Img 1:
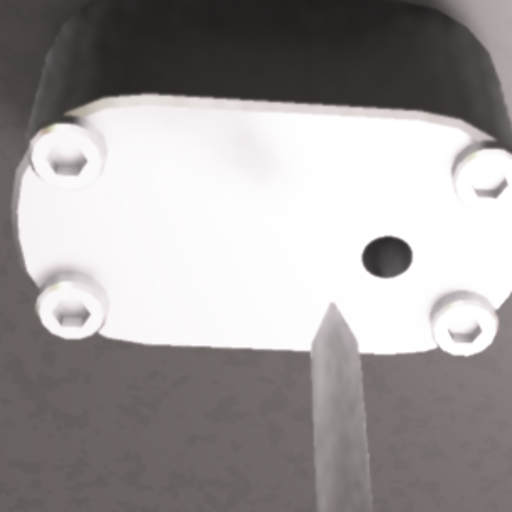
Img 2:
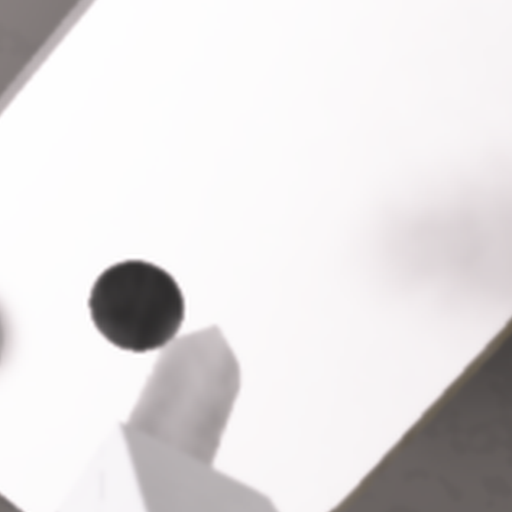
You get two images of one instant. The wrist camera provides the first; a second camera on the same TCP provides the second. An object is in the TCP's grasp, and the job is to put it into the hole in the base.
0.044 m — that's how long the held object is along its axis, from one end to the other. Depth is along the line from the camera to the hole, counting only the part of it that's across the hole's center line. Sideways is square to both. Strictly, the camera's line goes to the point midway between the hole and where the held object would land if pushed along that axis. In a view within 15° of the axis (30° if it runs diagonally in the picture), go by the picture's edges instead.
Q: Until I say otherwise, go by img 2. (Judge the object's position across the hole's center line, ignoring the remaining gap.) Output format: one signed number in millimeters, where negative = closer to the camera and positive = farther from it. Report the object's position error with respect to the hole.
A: -5.0

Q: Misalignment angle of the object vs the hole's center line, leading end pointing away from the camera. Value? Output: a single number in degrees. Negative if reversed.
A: 0
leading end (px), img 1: (332, 303)
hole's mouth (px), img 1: (387, 257)
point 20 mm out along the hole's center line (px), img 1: (402, 389)
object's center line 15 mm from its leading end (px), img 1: (338, 413)
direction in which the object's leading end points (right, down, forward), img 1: [-0.07, -0.60, 0.80]
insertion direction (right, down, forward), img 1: [-0.07, -0.60, 0.80]
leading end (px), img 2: (215, 330)
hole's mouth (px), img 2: (136, 306)
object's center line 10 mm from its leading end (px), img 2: (184, 405)
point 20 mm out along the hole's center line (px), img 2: (64, 448)
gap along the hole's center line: 11.6 mm
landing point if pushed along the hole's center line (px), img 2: (245, 256)
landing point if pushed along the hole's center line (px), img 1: (328, 231)
